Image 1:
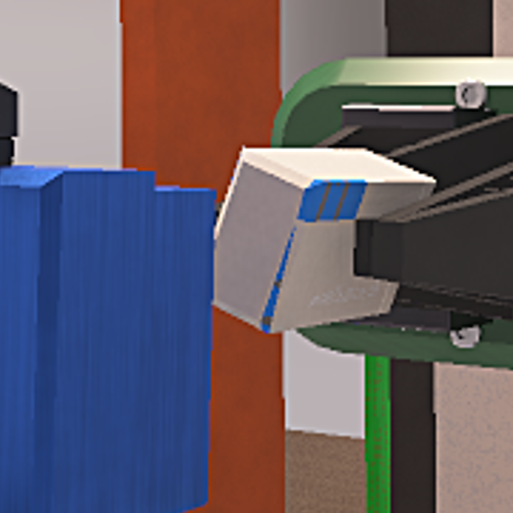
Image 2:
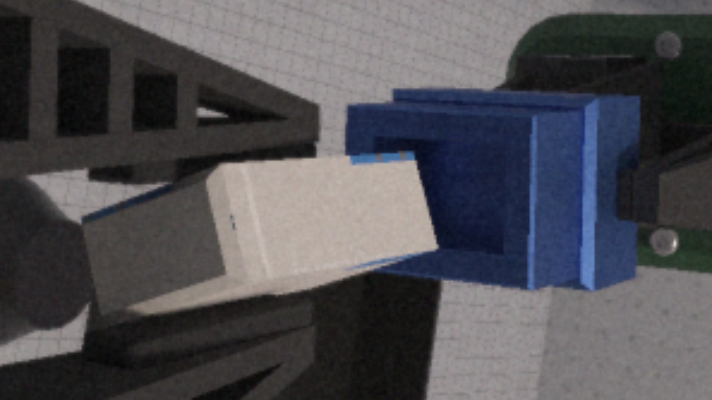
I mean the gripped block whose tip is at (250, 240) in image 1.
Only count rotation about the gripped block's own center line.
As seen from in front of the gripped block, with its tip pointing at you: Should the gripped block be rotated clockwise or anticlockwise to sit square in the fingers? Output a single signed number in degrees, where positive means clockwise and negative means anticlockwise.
-20
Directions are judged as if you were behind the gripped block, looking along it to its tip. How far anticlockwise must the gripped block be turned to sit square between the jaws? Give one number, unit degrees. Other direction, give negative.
-20
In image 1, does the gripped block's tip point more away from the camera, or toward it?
Toward
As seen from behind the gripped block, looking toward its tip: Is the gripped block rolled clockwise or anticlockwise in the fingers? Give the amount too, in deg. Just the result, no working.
Anticlockwise, 20°
